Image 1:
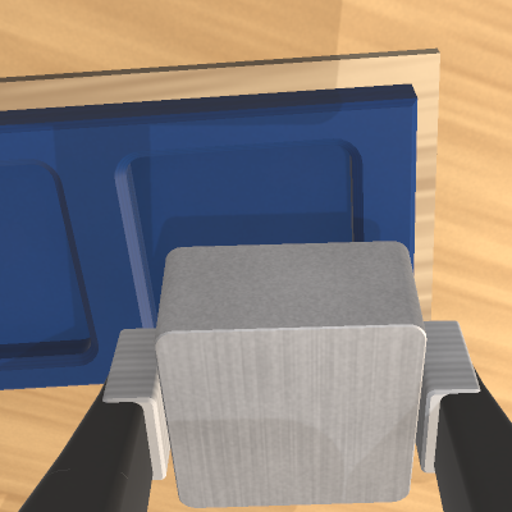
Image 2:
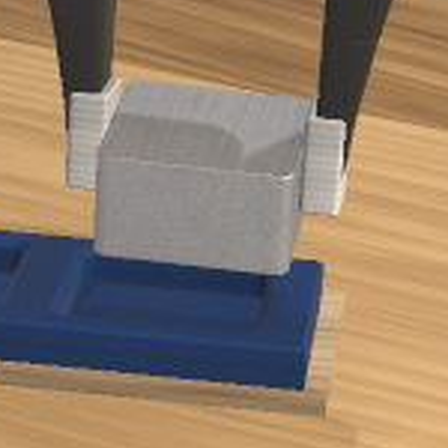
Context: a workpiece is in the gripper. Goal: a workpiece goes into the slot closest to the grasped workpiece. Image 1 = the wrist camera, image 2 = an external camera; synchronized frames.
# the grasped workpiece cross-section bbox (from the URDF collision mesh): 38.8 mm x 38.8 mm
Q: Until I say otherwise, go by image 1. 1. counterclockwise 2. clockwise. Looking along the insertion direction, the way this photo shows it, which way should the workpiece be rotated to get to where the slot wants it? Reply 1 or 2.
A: 1

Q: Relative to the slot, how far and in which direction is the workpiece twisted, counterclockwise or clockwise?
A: It's twisted 2° clockwise.

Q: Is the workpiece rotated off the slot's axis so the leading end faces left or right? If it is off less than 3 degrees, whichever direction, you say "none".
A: none

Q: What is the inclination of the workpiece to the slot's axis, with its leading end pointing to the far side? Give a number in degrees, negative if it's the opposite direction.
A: -7

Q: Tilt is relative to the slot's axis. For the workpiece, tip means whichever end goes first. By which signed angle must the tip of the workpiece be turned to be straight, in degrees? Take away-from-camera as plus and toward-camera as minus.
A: +7°

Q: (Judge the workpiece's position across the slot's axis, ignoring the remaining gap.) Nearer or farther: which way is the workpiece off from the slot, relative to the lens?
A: Farther

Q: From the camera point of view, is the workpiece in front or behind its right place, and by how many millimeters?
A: Behind, 6.3 mm

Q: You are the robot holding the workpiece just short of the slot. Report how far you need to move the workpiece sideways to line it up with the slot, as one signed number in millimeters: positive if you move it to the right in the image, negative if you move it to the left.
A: -7.7 mm
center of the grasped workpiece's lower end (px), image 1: (289, 337)
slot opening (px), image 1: (247, 258)
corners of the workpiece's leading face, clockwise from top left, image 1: (163, 246), (410, 239), (395, 414), (188, 420)
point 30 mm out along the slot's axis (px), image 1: (242, 347)
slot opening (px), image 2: (166, 288)
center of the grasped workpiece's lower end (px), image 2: (203, 223)
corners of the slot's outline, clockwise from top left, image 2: (85, 247), (270, 266), (253, 330), (57, 311)
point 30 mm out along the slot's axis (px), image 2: (176, 148)
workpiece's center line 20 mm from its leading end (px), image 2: (208, 132)
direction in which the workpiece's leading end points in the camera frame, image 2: [-0.06, 0.89, 0.44]
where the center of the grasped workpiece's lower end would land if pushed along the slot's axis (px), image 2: (197, 302)
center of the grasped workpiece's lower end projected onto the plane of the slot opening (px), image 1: (288, 289)
